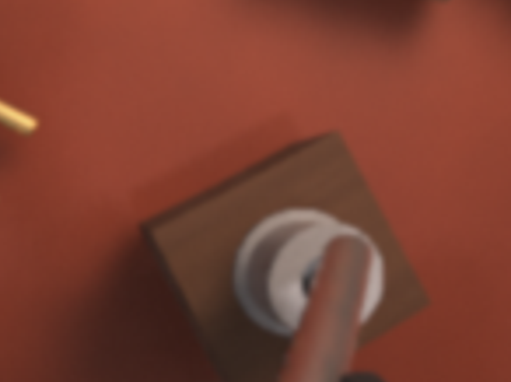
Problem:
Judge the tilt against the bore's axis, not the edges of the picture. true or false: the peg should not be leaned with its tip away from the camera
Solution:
true
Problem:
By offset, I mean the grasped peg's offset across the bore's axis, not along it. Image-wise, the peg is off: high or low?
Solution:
High
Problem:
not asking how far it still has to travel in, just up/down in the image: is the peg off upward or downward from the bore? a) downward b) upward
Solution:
b
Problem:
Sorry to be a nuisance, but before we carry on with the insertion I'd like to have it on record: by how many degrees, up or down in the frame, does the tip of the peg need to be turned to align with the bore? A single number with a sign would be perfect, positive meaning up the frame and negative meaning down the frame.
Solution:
-26°
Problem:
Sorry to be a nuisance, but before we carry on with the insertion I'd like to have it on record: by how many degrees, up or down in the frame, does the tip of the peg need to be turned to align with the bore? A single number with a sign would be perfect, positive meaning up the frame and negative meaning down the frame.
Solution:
-26°
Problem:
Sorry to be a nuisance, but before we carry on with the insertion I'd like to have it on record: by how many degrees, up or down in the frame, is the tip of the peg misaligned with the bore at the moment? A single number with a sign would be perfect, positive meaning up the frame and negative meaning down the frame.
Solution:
+26°
